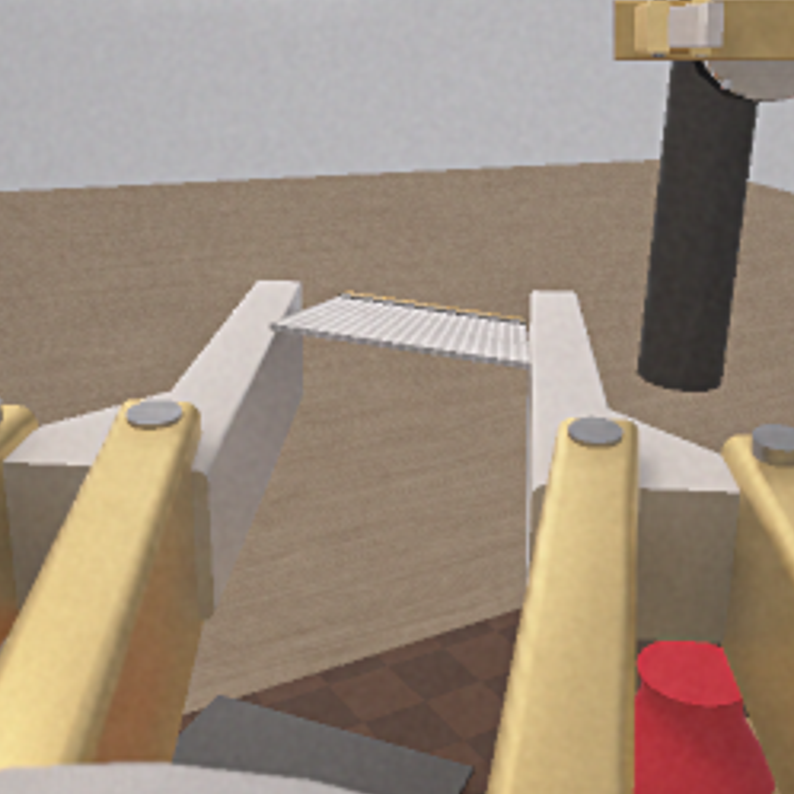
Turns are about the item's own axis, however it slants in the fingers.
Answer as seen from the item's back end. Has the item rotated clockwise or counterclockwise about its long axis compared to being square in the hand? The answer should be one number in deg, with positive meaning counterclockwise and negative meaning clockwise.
-6

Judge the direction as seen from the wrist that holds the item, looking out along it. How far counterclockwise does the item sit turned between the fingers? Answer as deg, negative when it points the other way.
-6

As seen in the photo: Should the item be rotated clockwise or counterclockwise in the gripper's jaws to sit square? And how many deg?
Counterclockwise, 6 deg
